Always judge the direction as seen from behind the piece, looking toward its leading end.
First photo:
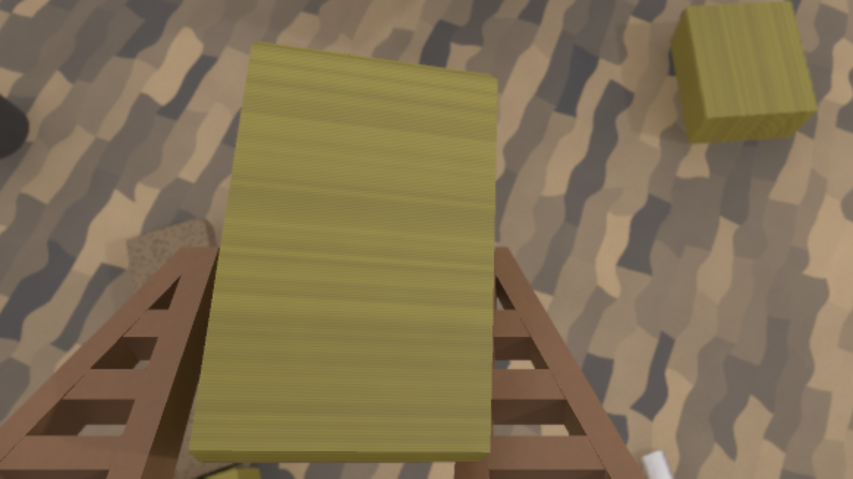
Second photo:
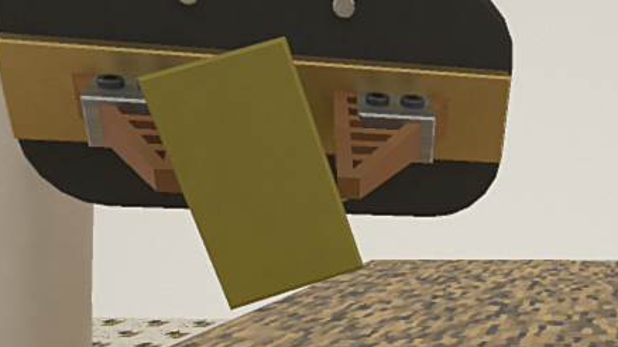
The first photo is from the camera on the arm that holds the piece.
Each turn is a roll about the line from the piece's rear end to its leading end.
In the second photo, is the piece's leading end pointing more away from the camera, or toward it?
Toward

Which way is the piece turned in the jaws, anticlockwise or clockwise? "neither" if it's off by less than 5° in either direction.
Clockwise
